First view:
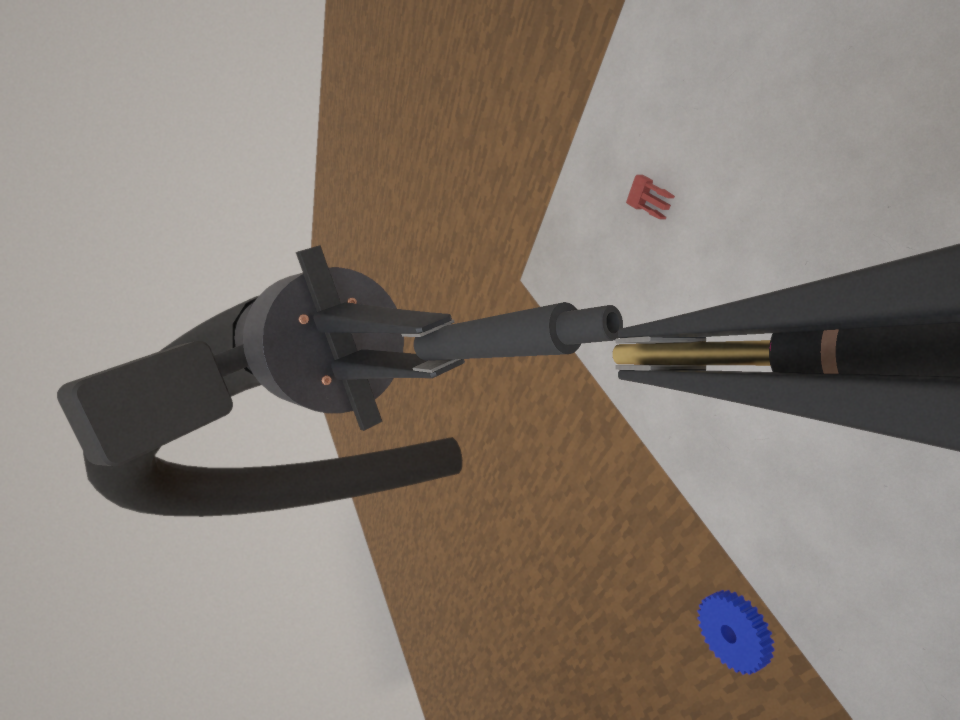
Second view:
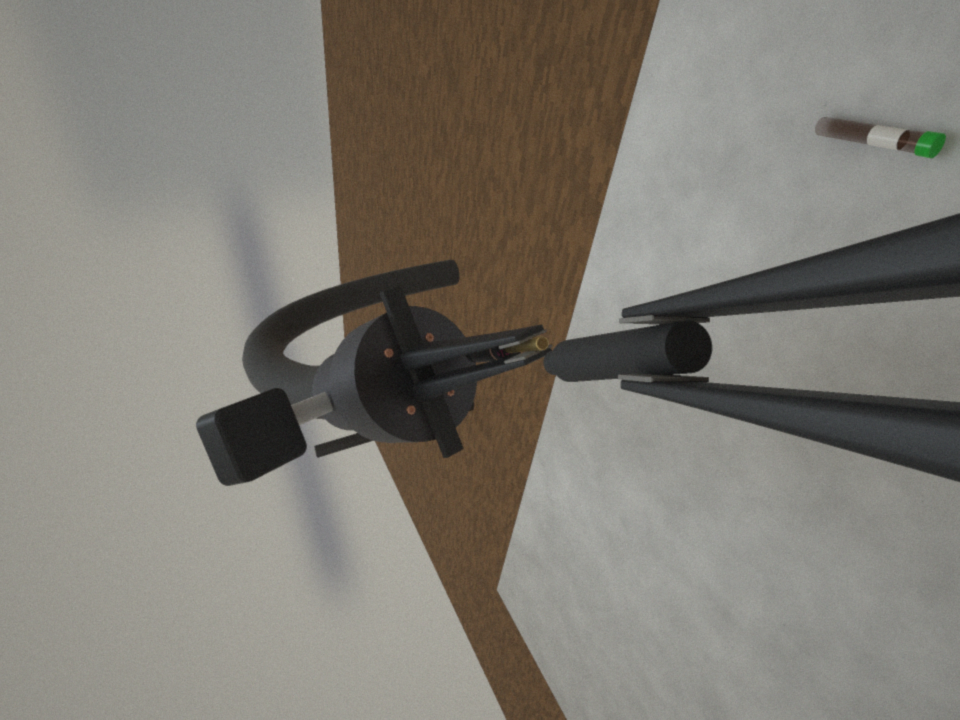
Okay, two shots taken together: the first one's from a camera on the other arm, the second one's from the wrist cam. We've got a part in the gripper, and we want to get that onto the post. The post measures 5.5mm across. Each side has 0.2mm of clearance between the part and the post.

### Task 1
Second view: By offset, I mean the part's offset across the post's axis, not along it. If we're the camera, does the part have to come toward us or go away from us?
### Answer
toward us
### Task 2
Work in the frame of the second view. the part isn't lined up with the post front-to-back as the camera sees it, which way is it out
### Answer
back, away from the camera
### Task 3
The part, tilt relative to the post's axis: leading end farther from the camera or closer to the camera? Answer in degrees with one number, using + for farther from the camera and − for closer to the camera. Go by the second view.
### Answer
3
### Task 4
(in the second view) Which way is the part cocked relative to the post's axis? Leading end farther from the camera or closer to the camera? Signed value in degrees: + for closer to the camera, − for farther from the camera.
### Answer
-3
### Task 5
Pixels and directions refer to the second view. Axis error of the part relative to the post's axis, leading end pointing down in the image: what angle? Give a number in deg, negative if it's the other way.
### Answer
2
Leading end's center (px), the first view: [612, 322]
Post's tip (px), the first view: [617, 354]
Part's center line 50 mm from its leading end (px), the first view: [493, 337]
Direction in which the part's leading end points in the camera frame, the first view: [0.64, -0.05, -0.77]
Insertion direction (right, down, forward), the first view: [0.61, 0.00, -0.79]
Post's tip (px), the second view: [542, 343]
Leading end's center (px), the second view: [554, 362]
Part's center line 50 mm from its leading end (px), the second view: [611, 356]
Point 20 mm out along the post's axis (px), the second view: [563, 340]
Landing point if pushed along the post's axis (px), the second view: [552, 362]
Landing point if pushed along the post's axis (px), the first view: [620, 322]
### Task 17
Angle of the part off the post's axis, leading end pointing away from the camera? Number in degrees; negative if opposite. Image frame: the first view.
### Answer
2
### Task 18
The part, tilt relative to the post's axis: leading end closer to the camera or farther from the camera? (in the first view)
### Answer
Farther
